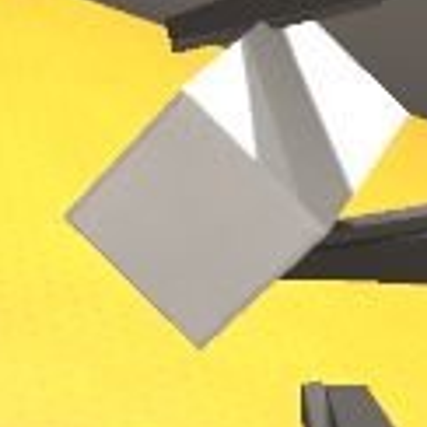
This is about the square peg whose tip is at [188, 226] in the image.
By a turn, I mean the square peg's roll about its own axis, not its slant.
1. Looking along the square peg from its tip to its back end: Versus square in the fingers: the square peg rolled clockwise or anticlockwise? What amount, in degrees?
31 degrees anticlockwise
